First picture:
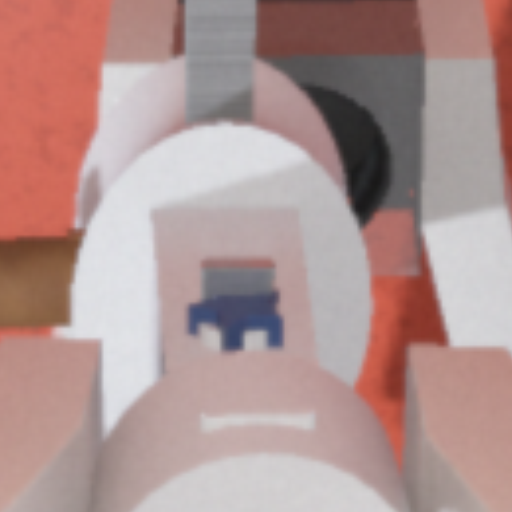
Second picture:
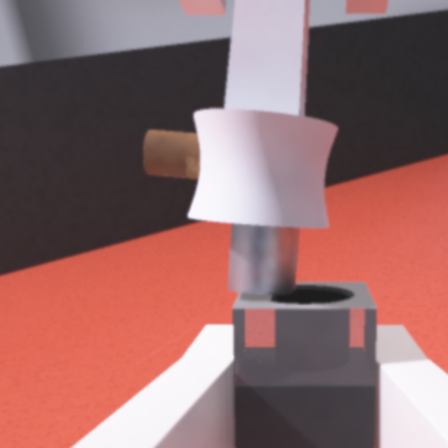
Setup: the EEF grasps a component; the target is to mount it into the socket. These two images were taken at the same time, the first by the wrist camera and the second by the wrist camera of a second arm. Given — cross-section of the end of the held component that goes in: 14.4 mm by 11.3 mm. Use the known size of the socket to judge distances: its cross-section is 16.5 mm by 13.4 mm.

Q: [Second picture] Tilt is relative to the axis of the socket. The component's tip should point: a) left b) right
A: b
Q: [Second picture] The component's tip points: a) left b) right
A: a
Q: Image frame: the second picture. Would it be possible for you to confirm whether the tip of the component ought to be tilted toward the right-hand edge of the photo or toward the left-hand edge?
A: It ought to be tilted toward the right-hand edge.
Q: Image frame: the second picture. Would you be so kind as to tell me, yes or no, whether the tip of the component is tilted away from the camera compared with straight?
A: No
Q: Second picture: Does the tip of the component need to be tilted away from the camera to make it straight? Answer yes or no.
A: yes
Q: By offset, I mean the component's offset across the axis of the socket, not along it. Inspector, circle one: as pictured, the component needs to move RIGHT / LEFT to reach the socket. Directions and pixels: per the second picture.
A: Right
